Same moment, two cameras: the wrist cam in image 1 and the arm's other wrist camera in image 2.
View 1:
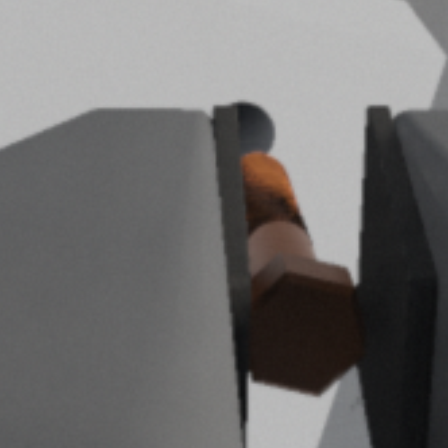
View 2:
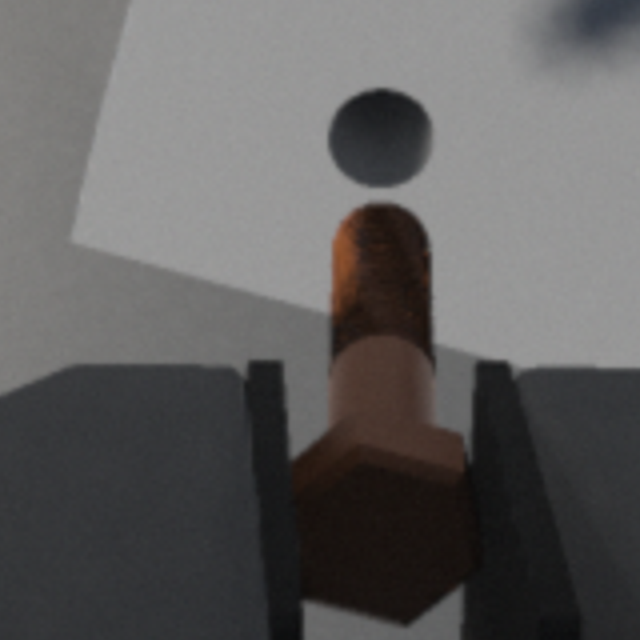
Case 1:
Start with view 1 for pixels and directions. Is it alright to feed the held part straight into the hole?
Yes. It's lined up and straight, so slide it straight in.
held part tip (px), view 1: (256, 181)
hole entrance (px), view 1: (241, 134)
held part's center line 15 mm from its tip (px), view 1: (283, 269)
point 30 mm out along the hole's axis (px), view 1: (292, 304)
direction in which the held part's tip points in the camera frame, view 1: [-0.06, -0.35, 0.94]
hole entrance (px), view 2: (381, 138)
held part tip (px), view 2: (381, 244)
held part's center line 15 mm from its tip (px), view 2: (382, 413)
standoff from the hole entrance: 10.8 mm
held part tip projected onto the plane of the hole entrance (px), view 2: (381, 145)
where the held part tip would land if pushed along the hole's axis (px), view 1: (241, 130)
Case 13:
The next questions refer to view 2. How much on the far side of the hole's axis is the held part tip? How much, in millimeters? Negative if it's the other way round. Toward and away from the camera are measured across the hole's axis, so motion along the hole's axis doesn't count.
0.3
